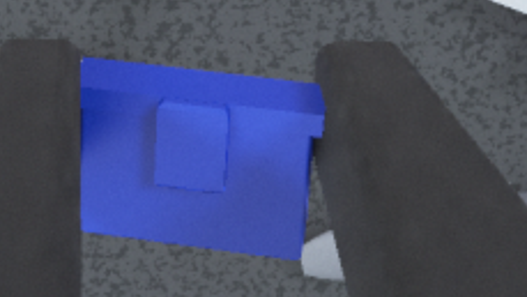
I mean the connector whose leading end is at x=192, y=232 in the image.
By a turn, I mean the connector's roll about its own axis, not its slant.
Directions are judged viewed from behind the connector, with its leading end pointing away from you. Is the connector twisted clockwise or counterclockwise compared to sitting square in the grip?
Clockwise
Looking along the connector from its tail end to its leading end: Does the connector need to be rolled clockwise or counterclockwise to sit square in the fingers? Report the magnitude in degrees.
Counterclockwise, 13°
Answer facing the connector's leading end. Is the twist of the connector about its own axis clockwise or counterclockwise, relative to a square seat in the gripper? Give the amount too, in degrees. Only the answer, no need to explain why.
Counterclockwise, 13°
